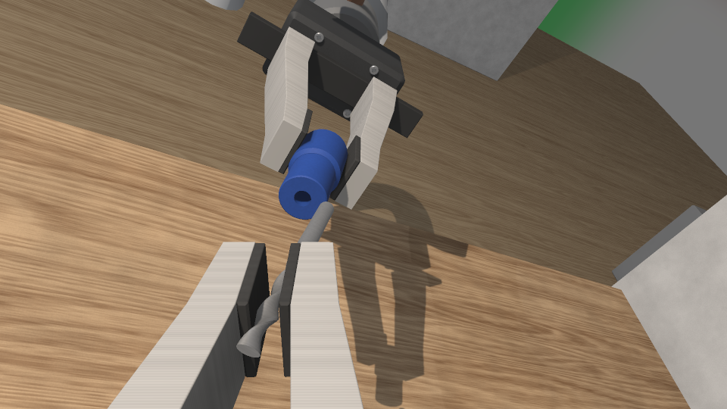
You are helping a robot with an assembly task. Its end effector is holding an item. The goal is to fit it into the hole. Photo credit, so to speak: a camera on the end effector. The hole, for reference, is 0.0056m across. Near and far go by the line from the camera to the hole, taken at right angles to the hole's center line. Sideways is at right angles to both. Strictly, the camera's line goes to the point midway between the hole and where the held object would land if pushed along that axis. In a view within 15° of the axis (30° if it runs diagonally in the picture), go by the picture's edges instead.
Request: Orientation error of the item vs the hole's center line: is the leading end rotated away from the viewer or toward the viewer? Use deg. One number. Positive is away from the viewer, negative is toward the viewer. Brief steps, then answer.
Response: Leading end at (326, 208)
50 mm back along its center line: (282, 287)
If it were straight, that would be at (292, 307)
The difference has a component of 13.8 px toward the viewer
At about 3.42 px/mm, that's 13.8 / 3.42 = 4.0 mm
Its back end leans asin(4.0 / 50) = 5° that way, so its leading end points away from the viewer
Answer: 5
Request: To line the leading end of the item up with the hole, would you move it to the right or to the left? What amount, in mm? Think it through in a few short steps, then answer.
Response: Leading end at (326, 208), hole at (302, 198)
Gap along the axis ≈ 3.6 mm
Pushed straight in, it lands at (328, 203)
Its miss has a component of 25.8 px to the right
Scale that way ≈ 3.11 px/mm
Offset = 25.8 / 3.11 = 8.3 mm
Answer: 8.3 mm left
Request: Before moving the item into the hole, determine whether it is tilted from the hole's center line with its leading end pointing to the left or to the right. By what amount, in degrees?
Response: 4 degrees right
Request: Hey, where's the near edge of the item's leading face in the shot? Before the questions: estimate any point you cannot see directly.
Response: (328, 203)
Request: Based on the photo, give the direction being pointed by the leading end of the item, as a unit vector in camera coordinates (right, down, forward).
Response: [0.14, -0.36, 0.92]
